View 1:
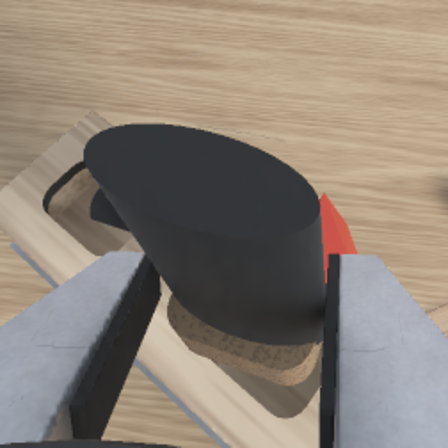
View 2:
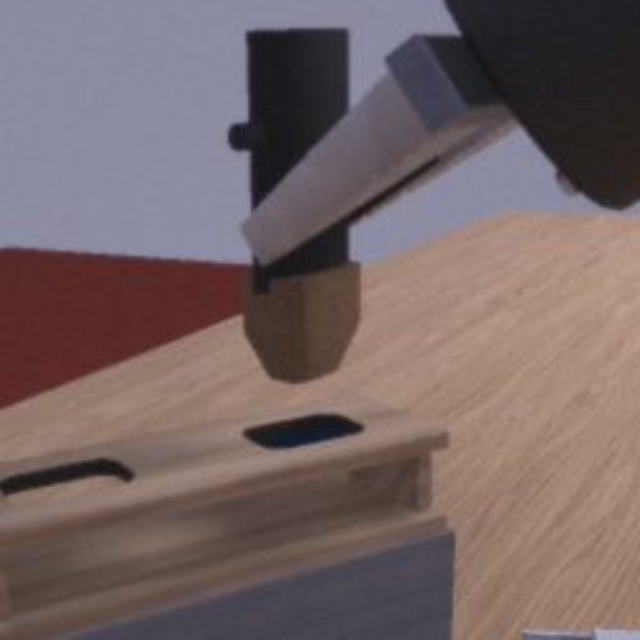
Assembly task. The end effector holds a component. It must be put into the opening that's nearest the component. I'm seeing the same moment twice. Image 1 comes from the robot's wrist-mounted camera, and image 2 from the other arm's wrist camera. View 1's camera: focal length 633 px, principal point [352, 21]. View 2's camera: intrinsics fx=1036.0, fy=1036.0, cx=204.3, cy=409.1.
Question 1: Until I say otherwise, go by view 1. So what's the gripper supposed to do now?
Turn the component 18.5° clockwise, as seen from its back end. Then push it straight in.

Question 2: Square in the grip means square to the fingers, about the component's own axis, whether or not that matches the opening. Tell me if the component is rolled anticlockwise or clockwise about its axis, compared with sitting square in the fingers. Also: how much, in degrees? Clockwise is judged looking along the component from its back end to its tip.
16.7° clockwise
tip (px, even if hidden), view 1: [261, 336]
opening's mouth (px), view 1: [267, 350]
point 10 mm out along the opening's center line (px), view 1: [263, 338]
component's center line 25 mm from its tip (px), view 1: [245, 296]
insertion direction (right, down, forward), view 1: [-0.01, 0.64, 0.77]
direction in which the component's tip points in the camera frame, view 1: [-0.01, 0.64, 0.77]
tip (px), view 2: [303, 373]
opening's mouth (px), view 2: [303, 430]
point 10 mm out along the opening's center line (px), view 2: [302, 385]
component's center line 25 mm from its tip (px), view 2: [302, 253]
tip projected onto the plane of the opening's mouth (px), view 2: [304, 430]
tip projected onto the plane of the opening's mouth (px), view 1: [267, 351]
